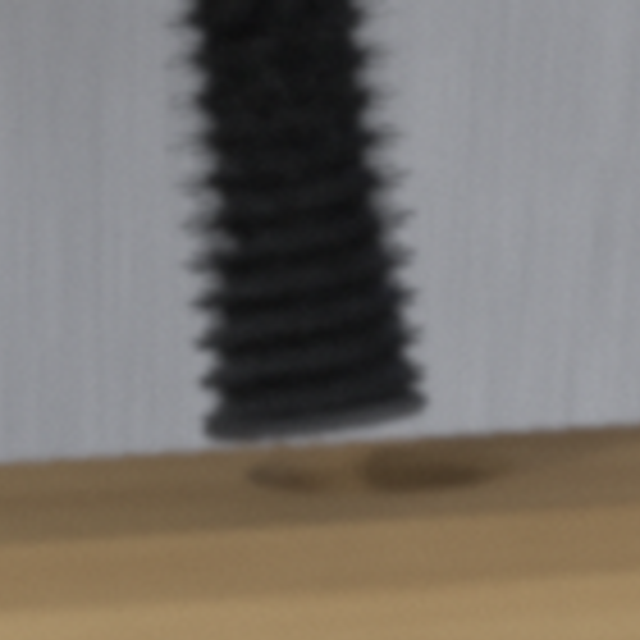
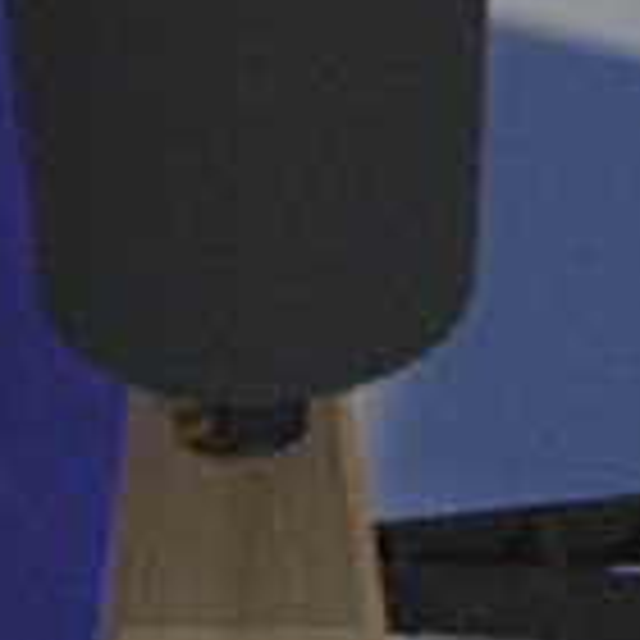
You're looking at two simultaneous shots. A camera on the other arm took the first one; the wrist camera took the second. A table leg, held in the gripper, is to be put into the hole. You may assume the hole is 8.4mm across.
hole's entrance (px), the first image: (378, 470)
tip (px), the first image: (315, 424)
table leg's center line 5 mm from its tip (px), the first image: (300, 272)
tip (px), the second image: (261, 423)
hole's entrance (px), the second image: (227, 423)
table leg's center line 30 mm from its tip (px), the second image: (251, 90)
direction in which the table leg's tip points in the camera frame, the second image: [0.01, 0.83, 0.56]
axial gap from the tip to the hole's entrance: 2.2 mm
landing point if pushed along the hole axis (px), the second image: (260, 444)
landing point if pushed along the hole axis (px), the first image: (316, 488)
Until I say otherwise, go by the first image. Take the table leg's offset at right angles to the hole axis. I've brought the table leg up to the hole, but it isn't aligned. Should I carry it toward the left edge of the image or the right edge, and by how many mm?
The right edge, 2.1 mm
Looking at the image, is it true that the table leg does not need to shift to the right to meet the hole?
No
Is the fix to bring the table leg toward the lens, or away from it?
Away from the lens, 3.2 mm.
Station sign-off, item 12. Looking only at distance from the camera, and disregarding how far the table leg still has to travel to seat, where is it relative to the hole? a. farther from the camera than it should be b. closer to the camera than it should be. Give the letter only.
b
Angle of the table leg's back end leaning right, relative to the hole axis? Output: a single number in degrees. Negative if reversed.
-5
